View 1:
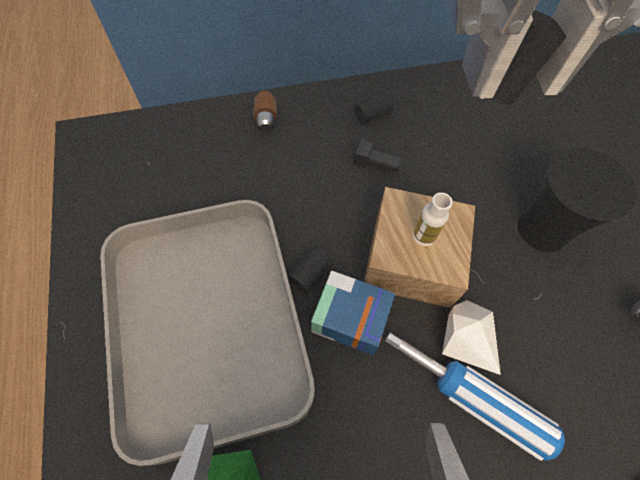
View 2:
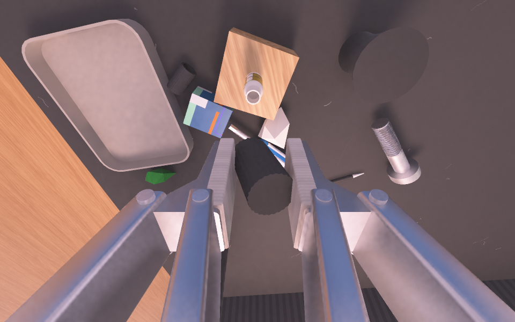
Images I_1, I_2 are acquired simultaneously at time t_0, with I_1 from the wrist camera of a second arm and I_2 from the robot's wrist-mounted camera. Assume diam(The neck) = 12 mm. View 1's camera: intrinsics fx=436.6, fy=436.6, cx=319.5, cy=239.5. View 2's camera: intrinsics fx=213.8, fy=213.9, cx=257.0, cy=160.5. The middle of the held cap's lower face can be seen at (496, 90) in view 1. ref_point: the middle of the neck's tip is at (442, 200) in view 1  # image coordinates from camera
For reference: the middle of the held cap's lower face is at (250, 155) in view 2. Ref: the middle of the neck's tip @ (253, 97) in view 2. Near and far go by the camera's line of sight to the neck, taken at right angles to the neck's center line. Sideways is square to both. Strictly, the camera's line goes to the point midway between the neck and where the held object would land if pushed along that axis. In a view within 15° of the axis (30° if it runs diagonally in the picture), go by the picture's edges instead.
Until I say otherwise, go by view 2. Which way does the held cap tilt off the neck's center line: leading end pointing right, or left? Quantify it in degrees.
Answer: 16° left

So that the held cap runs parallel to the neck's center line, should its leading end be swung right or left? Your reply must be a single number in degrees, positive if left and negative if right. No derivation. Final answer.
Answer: -16

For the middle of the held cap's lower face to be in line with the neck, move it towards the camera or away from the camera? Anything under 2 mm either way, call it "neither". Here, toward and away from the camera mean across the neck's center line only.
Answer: Away

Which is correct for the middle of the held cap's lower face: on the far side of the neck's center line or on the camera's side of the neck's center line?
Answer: Camera's side

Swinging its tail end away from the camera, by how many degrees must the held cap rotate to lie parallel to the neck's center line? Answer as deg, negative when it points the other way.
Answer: 7

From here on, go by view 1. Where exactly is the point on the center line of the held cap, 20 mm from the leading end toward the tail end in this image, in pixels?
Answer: (527, 49)

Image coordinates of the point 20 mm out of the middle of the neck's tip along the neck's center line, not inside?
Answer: (452, 182)

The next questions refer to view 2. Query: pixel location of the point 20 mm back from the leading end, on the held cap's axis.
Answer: (263, 178)

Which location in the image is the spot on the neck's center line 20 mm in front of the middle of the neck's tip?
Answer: (252, 107)

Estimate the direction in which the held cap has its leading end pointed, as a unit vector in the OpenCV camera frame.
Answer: [-0.28, -0.47, 0.84]

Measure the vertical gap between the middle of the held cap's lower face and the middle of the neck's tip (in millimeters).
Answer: 85

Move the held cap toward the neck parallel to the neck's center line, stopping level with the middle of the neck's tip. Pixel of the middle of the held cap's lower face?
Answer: (253, 93)

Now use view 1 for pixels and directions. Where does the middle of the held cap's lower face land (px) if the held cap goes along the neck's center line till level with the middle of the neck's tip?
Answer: (441, 196)

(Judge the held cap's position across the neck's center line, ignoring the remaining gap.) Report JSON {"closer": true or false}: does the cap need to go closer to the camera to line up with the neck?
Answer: {"closer": true}

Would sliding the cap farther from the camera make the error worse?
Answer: Yes

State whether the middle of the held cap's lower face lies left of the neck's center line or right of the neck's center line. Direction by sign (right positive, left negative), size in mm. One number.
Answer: -2
